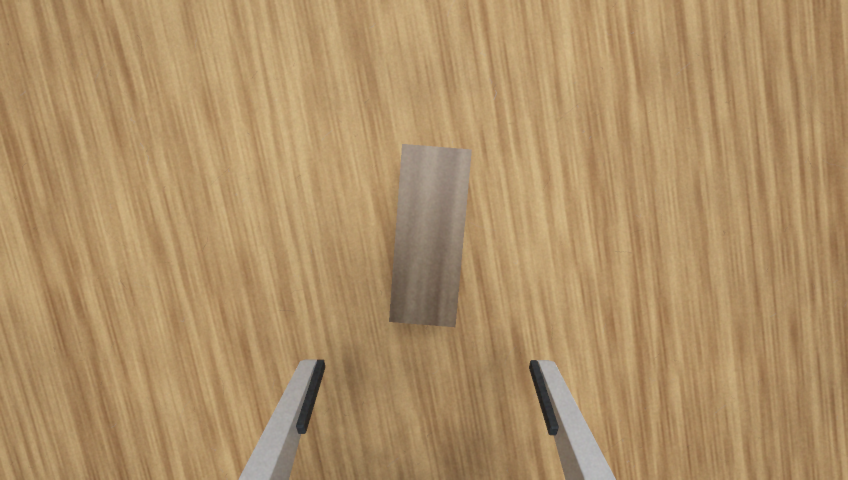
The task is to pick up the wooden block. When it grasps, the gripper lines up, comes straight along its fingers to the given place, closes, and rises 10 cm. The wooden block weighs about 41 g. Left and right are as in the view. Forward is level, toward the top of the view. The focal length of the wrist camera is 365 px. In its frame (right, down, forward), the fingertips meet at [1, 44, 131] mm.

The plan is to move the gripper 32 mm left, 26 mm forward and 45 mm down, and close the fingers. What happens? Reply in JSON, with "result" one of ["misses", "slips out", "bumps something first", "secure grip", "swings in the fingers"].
{"result": "bumps something first"}
